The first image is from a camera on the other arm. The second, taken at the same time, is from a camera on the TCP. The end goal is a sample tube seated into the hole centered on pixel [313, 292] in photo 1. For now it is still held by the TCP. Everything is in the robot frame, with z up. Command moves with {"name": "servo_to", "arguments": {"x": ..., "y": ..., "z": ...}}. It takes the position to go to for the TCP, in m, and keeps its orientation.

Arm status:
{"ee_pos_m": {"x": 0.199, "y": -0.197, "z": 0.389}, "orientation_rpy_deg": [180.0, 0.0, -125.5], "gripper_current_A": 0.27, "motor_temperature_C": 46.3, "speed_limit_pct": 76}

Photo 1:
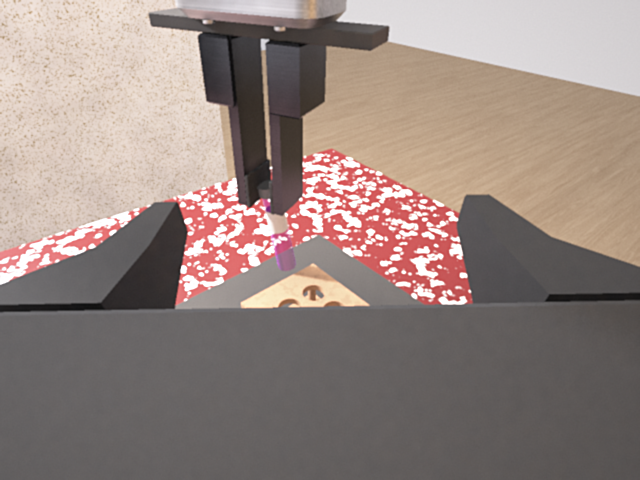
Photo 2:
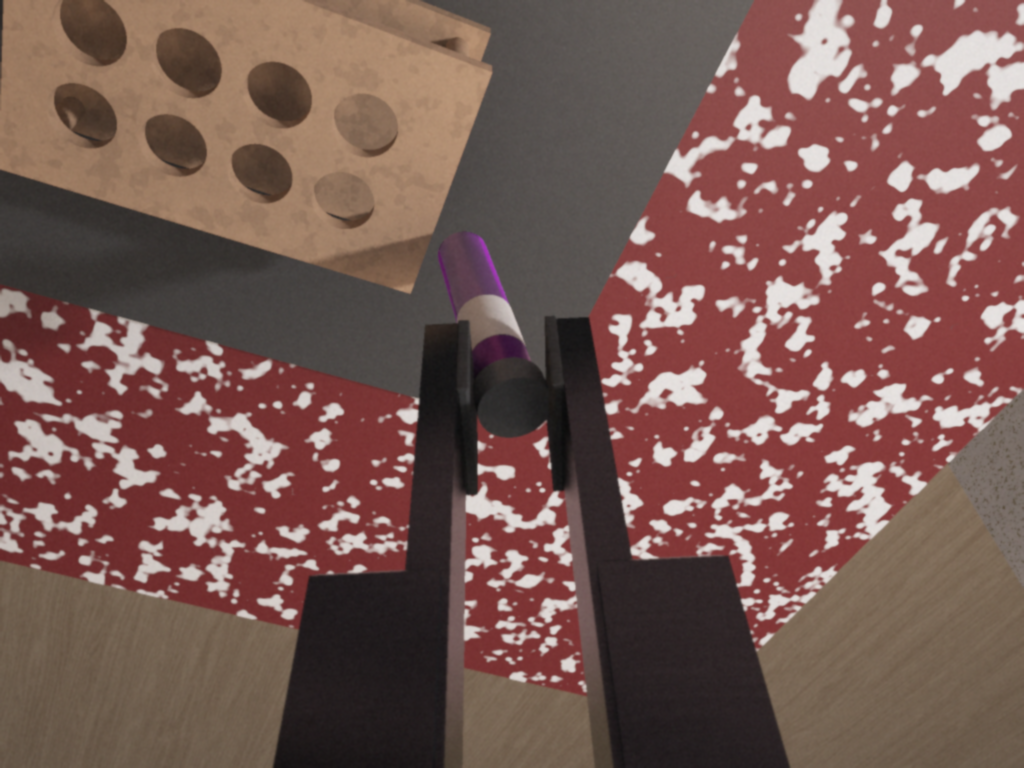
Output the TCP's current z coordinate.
0.389
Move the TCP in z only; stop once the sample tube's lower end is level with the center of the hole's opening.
{"name": "servo_to", "arguments": {"x": 0.199, "y": -0.197, "z": 0.388}}
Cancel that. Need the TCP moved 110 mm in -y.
{"name": "servo_to", "arguments": {"x": 0.199, "y": -0.307, "z": 0.389}}
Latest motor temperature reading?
46.3 C
